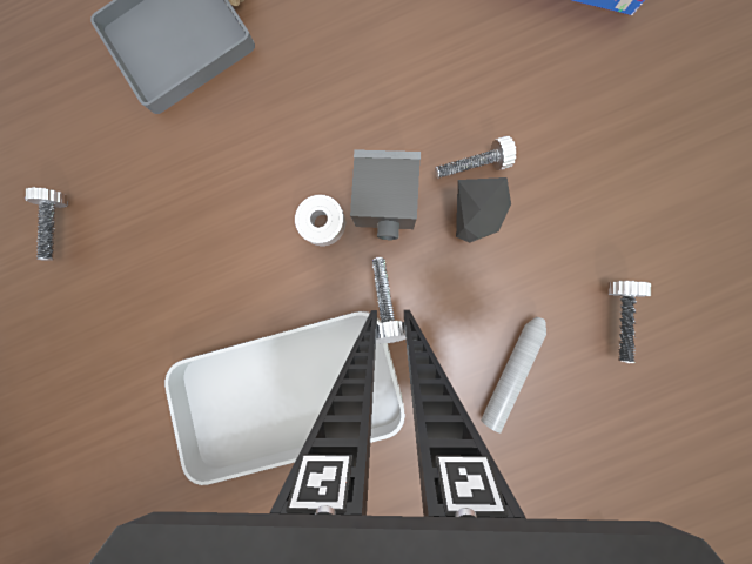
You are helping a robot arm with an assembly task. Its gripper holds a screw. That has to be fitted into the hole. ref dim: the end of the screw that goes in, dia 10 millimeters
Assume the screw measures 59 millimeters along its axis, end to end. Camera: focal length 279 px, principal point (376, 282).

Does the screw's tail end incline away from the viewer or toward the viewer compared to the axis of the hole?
Toward
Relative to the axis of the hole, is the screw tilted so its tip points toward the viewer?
No
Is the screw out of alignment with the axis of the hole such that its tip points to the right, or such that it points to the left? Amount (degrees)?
Left, 11°
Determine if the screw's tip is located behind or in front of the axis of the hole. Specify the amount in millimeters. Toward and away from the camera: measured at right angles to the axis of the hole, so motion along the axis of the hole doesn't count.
Hard to tell from this view: somewhere between 7 mm in front and 9 mm behind. I'd look again from closer, or from another side.
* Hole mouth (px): (387, 237)
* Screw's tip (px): (378, 260)
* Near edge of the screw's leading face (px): (378, 257)
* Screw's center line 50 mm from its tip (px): (388, 325)
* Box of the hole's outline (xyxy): [380, 236, 395, 239]
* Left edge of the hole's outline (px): (380, 237)
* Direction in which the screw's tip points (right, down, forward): [-0.13, -0.91, 0.38]
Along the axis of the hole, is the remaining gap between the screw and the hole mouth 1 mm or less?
No
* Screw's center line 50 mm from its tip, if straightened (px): (374, 327)
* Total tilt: 22°
